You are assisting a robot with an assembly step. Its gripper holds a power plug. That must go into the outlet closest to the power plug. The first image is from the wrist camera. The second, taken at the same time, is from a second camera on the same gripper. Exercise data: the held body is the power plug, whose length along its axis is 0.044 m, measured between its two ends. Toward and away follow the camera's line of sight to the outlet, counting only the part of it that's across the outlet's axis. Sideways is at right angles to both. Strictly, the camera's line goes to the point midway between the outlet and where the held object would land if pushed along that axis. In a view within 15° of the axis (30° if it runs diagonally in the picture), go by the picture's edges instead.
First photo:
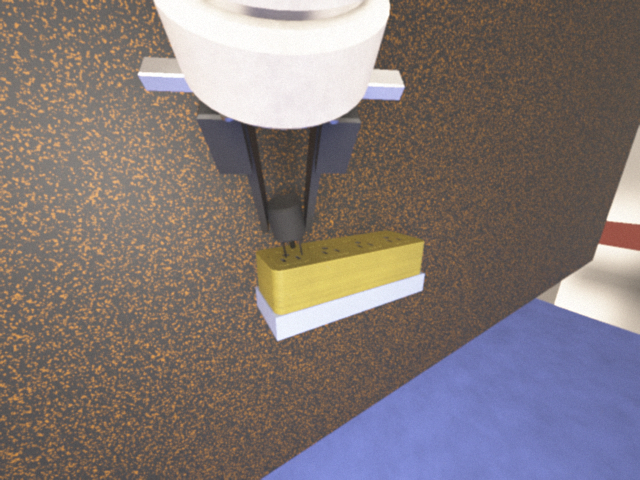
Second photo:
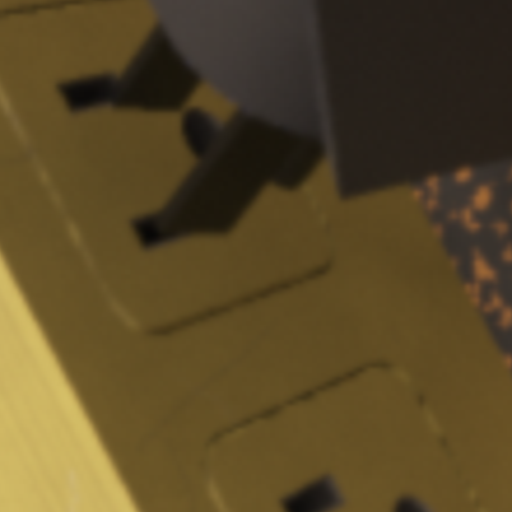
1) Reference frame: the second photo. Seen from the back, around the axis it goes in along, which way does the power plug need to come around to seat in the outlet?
Counterclockwise

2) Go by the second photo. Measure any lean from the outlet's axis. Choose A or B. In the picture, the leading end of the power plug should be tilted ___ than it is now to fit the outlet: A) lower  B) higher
B

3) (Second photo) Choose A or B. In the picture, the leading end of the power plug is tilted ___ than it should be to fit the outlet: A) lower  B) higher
A

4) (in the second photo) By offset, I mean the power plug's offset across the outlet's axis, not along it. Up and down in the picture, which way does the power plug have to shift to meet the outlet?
Up

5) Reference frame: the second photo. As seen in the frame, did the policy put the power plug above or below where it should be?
Below

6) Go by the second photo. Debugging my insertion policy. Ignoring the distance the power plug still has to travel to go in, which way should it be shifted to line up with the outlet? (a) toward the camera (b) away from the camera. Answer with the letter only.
b

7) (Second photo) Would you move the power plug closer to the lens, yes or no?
No

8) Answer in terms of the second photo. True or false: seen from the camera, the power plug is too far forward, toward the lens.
True

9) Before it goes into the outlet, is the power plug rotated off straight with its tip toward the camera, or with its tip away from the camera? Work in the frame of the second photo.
It's rotated with its tip away from the camera.

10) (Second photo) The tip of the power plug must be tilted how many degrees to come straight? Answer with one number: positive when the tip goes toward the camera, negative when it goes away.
+7.7°
